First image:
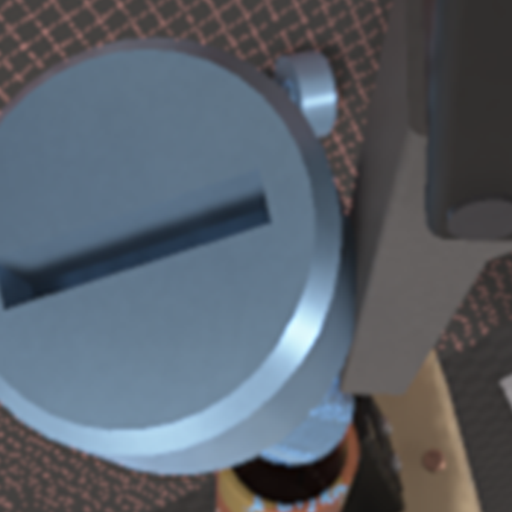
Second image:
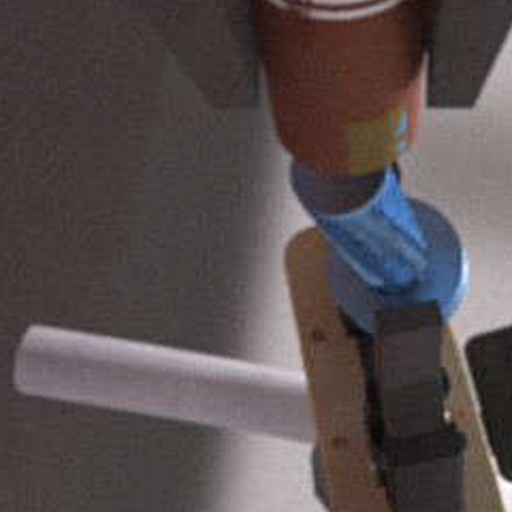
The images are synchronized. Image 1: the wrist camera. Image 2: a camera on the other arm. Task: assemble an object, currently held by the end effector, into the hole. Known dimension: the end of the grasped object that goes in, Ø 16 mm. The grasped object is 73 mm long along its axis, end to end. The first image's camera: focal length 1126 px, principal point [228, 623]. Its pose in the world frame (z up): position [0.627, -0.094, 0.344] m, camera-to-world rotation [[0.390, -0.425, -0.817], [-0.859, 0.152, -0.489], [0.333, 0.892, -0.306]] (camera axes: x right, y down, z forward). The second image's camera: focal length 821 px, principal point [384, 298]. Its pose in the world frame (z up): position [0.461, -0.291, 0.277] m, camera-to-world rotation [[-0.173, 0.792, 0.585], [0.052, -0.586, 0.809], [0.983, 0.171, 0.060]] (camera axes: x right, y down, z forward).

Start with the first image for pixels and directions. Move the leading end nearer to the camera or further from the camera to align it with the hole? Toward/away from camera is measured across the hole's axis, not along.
nearer
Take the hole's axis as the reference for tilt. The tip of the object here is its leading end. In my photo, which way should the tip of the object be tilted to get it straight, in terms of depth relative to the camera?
Toward the camera
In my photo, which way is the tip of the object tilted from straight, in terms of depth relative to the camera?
Away from the camera
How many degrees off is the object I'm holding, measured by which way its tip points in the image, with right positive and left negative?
11°
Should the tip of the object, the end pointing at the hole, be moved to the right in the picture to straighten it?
No
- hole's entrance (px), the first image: [287, 447]
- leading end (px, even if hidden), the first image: [296, 406]
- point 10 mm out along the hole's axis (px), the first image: [291, 421]
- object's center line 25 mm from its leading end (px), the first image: [259, 370]
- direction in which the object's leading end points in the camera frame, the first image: [0.22, -0.02, 0.97]
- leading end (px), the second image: [338, 168]
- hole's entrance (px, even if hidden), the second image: [347, 117]
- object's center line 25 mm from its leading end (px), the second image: [367, 217]
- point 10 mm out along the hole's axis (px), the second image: [350, 161]
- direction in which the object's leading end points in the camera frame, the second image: [-0.15, -0.20, -0.97]
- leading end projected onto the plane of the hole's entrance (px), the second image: [334, 122]
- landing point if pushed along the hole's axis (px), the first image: [291, 434]
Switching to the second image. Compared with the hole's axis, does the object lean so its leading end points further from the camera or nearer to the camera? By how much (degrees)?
15° nearer
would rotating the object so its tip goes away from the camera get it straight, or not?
yes
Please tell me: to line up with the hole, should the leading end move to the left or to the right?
right
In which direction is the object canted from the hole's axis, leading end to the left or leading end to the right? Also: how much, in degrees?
10° left
